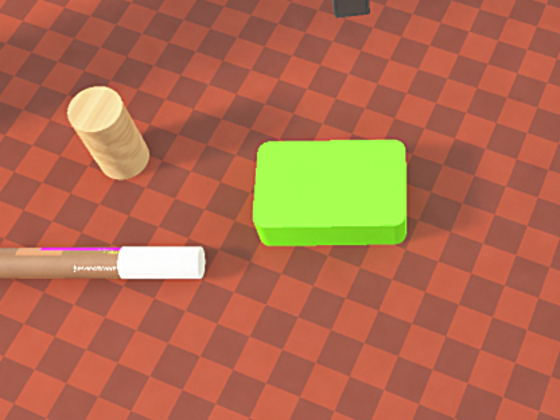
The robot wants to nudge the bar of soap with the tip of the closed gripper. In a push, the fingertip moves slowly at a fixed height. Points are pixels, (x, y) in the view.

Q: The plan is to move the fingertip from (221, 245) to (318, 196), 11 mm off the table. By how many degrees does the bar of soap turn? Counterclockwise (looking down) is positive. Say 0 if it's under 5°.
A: 0
